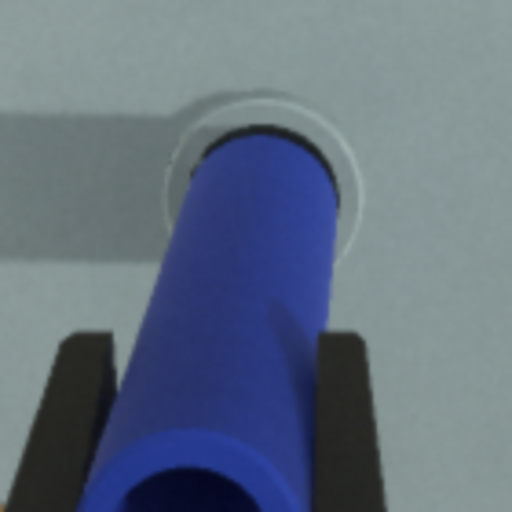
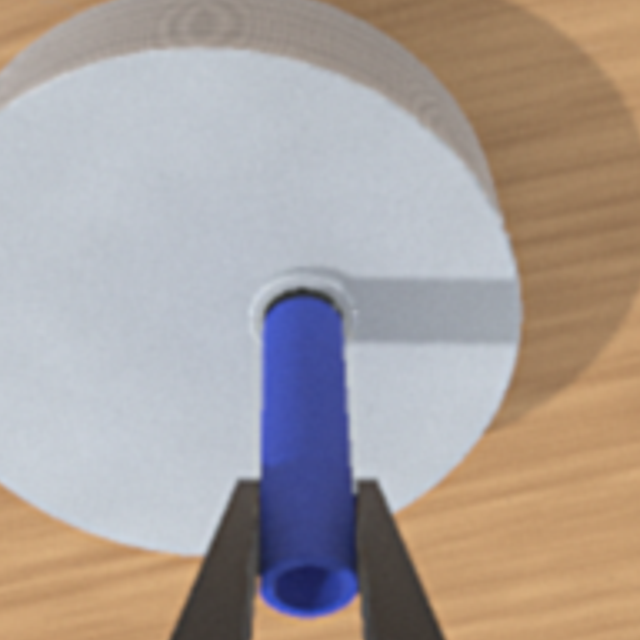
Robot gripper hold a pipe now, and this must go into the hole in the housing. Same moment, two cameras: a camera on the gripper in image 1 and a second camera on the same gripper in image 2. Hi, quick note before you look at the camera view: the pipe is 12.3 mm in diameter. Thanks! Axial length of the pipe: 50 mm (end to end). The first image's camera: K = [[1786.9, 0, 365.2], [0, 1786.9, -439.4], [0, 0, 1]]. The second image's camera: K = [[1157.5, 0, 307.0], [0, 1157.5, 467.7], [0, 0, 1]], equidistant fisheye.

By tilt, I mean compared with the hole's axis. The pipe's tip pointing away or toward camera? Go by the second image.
toward

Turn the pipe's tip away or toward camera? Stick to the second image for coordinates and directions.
away
